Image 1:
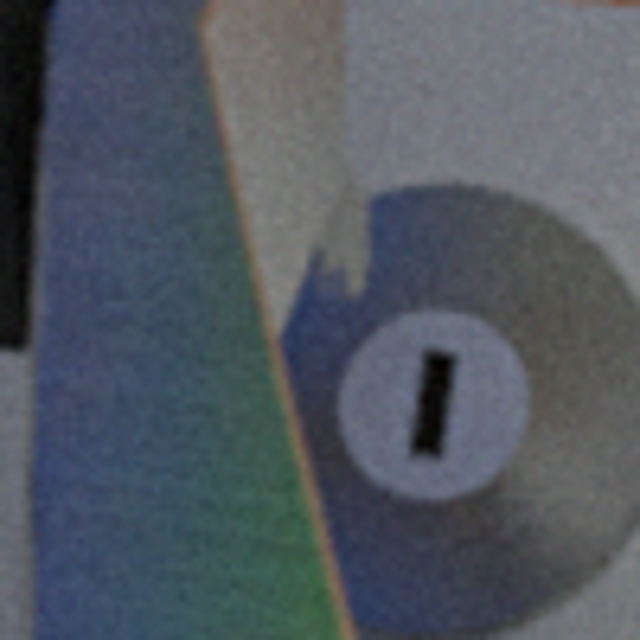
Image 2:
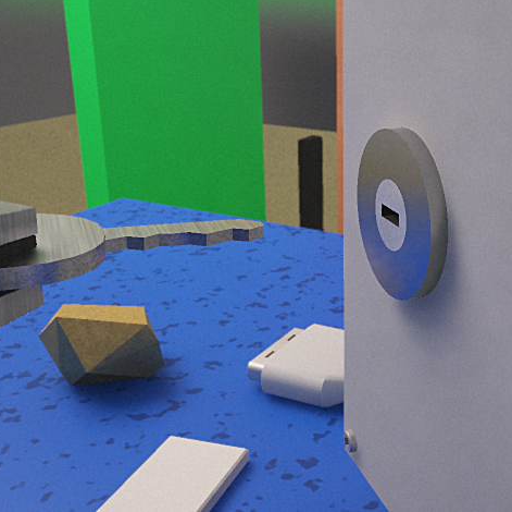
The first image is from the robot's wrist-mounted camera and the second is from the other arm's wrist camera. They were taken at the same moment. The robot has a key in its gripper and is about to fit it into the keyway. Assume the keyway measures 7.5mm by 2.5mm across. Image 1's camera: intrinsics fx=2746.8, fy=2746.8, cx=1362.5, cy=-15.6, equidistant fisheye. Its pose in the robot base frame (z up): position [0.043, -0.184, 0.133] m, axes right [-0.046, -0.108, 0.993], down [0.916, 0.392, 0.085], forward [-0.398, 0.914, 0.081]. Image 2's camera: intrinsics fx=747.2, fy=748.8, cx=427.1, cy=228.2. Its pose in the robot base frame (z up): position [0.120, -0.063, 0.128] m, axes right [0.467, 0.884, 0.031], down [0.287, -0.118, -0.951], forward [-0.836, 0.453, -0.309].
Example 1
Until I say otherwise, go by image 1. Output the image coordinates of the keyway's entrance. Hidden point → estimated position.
(433, 404)
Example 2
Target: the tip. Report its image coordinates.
(350, 267)
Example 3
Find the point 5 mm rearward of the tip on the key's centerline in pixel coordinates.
(333, 241)
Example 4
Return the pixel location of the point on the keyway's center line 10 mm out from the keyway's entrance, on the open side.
(400, 364)
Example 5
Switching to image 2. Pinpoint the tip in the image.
(262, 229)
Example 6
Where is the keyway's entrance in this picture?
(390, 215)
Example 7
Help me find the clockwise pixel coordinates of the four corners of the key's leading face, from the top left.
(260, 221), (263, 225), (263, 237), (260, 233)
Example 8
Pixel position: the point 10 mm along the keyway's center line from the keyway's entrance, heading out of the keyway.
(338, 221)
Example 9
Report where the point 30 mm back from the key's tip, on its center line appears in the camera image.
(67, 244)
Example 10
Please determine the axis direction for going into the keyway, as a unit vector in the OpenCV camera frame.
[0.88, -0.12, 0.45]
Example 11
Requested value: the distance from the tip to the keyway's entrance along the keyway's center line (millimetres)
23.0 mm
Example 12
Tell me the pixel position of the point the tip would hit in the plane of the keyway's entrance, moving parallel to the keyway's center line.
(384, 214)
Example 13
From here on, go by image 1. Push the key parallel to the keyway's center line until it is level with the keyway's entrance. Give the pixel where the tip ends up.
(430, 369)
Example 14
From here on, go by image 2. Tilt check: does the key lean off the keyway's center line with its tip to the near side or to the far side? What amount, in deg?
Far side, 1°
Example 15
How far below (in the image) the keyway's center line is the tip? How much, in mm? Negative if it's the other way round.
-0.2
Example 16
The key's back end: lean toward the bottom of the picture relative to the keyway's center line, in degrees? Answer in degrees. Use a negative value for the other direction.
-3
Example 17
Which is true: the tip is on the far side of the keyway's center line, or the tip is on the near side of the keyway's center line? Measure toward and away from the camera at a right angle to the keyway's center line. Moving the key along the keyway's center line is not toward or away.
Far side
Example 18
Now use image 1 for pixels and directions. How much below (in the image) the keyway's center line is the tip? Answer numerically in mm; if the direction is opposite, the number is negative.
-2.4
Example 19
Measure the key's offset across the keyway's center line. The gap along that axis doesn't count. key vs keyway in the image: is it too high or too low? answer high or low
high
